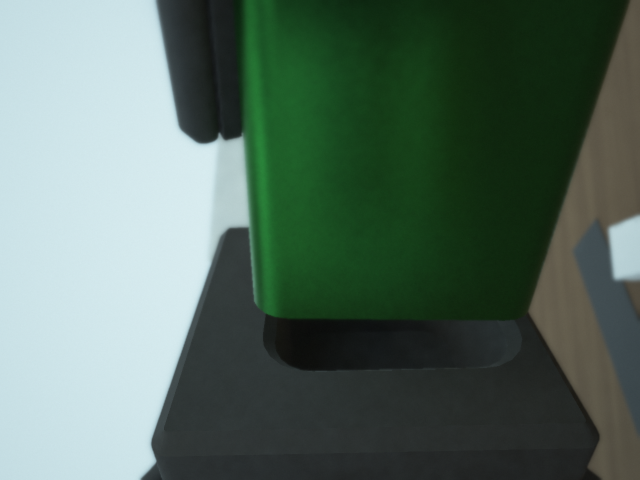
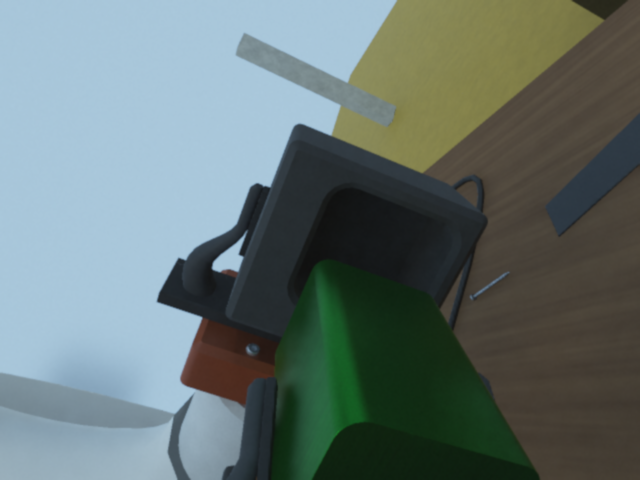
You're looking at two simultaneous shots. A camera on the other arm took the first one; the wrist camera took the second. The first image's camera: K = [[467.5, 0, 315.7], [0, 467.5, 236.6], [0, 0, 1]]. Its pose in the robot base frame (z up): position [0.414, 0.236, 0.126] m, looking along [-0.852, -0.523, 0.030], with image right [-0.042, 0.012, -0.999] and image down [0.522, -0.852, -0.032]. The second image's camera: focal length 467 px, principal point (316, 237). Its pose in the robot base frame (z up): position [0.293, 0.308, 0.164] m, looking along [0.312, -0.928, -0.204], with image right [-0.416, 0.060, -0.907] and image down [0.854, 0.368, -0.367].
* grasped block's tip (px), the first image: (379, 241)
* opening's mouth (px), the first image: (381, 284)
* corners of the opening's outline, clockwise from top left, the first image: (285, 234), (457, 229), (521, 357), (270, 363)
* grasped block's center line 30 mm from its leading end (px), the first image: (400, 33)
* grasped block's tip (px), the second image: (353, 331)
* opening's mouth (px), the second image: (373, 266)
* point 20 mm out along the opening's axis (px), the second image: (383, 297)
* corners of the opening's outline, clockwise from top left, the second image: (338, 182), (463, 231), (403, 340), (287, 300)
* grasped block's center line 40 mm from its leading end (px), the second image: (381, 443)
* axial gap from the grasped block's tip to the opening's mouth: 18.4 mm
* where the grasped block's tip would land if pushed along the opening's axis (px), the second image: (348, 299)
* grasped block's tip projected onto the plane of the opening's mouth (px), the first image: (375, 330)
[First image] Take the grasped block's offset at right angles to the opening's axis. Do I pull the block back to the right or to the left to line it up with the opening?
right
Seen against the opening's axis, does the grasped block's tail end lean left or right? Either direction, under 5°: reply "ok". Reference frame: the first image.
ok
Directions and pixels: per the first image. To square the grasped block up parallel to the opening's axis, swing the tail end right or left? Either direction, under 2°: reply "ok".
left
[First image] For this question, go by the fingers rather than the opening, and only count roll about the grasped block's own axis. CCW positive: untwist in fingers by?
+25°
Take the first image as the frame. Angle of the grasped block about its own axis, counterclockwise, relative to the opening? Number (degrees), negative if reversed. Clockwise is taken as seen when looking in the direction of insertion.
0
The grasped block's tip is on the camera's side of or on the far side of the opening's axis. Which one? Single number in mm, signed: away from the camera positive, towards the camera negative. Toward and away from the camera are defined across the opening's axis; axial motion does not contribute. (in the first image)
-13.4
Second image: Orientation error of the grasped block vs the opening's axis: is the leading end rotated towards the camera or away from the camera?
towards
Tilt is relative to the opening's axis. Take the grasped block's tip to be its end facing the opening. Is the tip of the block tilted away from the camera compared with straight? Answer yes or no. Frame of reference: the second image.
no
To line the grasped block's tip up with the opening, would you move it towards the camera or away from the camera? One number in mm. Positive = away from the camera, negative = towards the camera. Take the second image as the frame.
-9.1
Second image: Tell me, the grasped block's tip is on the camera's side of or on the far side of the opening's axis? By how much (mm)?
far side, 9.1 mm
